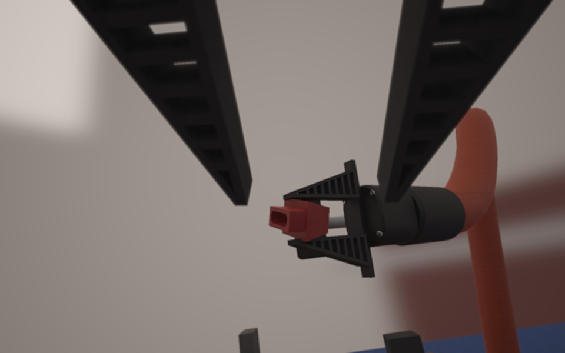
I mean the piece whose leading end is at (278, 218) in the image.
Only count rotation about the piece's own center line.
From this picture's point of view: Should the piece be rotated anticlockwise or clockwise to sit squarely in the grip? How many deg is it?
anticlockwise, 17°
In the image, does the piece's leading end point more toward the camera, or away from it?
toward
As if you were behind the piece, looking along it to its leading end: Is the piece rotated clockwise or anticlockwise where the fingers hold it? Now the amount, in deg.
anticlockwise, 17°
